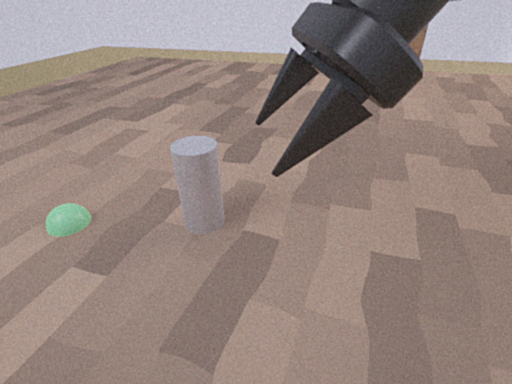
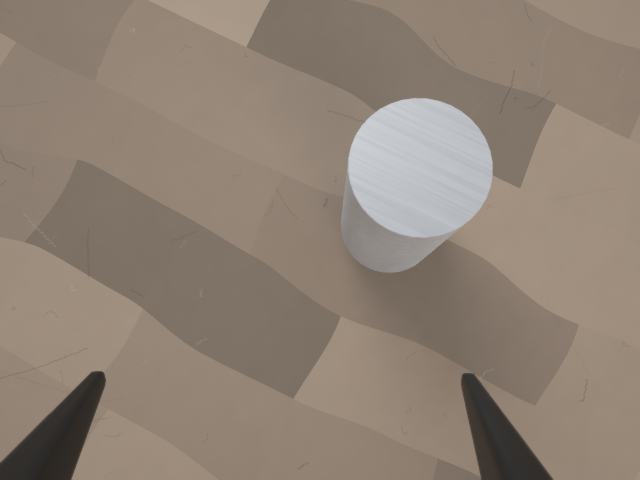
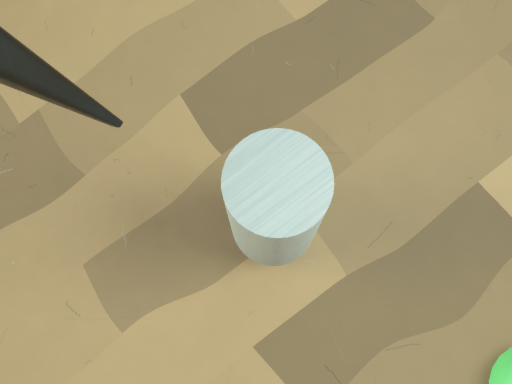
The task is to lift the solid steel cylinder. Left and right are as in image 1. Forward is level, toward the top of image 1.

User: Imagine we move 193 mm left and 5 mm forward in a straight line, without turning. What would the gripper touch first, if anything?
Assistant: Nothing
